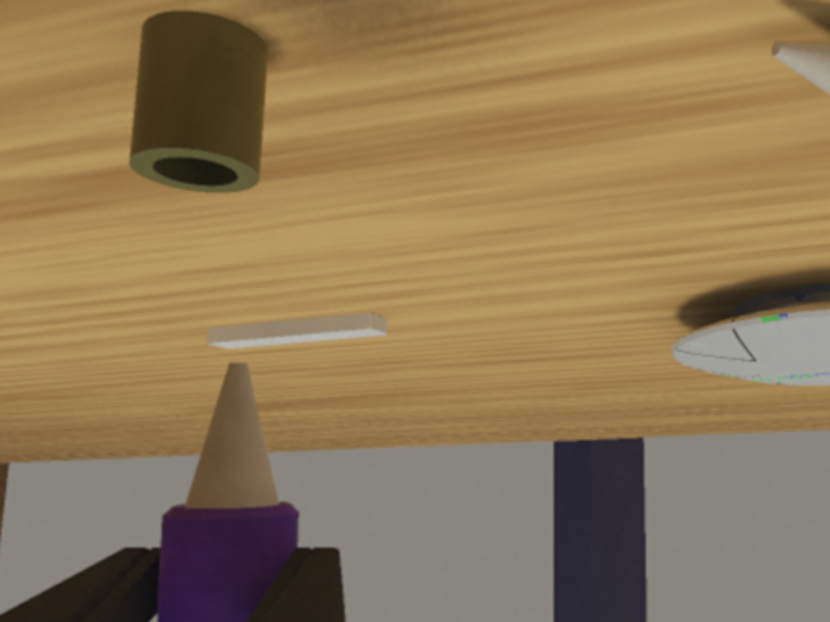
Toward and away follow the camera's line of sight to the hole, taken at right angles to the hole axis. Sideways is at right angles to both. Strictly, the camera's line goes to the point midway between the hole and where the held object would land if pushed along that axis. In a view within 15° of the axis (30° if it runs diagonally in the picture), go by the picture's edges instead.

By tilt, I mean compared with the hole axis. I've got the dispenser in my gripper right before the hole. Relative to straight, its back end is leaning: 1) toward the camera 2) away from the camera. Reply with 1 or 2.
2
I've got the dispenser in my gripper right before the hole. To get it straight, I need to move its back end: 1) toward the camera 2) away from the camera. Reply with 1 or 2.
1
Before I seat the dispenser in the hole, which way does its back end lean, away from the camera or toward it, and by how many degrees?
Away from the camera, by 5 degrees.
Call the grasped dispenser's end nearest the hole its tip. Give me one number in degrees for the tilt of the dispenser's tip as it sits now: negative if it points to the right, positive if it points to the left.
+2°
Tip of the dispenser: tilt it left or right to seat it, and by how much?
Right by 2°
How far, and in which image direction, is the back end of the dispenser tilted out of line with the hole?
2° to the right
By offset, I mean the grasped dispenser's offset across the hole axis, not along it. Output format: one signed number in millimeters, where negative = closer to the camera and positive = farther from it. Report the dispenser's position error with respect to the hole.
-20.3
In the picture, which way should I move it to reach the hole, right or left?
left
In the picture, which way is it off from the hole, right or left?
right
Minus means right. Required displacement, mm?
6.5 mm
